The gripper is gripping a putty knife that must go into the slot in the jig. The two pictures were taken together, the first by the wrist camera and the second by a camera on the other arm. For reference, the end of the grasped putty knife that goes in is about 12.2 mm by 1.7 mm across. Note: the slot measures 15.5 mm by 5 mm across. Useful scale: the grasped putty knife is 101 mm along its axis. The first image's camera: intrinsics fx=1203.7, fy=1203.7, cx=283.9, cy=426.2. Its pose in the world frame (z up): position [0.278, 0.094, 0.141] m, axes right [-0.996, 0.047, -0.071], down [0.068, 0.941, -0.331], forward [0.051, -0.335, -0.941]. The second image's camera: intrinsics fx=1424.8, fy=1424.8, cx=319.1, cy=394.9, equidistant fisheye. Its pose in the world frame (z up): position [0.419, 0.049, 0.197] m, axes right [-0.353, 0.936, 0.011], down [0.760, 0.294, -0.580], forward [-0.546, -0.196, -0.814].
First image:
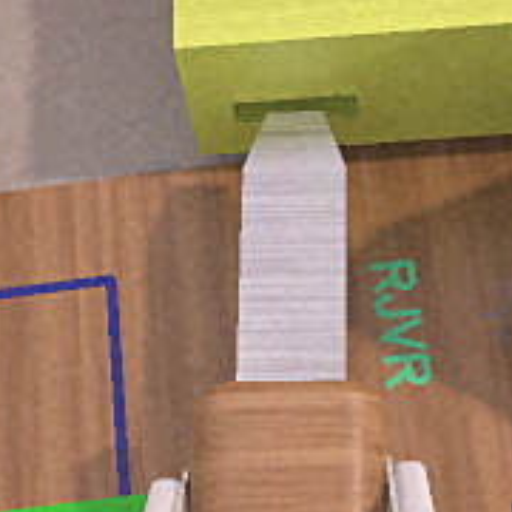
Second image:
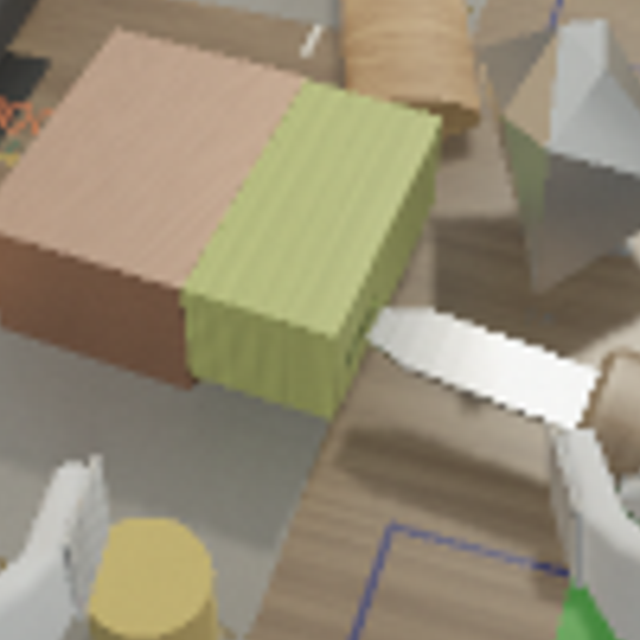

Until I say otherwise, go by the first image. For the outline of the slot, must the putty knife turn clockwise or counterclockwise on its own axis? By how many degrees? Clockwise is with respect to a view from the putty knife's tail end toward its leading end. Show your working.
Across its leading end, its midline runs from x=267, y=114 to x=323, y=112
Matched to the slot, that would run from x=267, y=114 to x=323, y=112
So it's rolled about 0°
So: 0 deg
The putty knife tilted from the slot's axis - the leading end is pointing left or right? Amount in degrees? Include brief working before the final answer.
Leading end at x=295, y=113
30 mm back along its center line: x=291, y=341
If it were straight, that would be at x=305, y=339
The difference has a component of 13.9 px left
At about 8.79 px/mm, that's 13.9 / 8.79 = 1.6 mm
Its tail end leans asin(1.6 / 30) = 3° that way, so its leading end points right
So: Right, 3 deg
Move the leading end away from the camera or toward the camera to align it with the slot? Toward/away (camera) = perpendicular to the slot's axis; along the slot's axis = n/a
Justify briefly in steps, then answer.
The first image: leading end at x=295, y=113, slot at x=296, y=110
The second image: leading end at x=375, y=324, slot at x=362, y=330
Let g be the gap along the axis, d the offset away from the first image's camera, and s the offset to the right in the first image
s ≈ -0.1 mm
In the first image it looks 0.4 mm out along the axis: 0.83 g + 0.56 d = 0.4
In the second image it looks -1.5 mm across the axis (down is positive): 0.63 d - 0.78 s = -1.5
Solving: g = 2.2 mm, d = -2.5 mm
So: Away
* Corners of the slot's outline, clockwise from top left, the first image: x=231, y=103, x=358, y=94, x=359, y=117, x=236, y=126
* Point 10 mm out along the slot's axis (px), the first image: x=299, y=180
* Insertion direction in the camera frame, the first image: [-0.04, -0.94, 0.33]
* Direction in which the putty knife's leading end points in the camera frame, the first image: [0.02, -0.95, 0.31]
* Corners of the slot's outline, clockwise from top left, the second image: x=379, y=286, x=378, y=305, x=345, y=374, x=346, y=355
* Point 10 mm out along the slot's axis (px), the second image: x=420, y=348
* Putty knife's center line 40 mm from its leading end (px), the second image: x=606, y=411
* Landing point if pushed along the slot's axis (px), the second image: x=363, y=320
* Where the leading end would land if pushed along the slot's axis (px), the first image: x=294, y=98
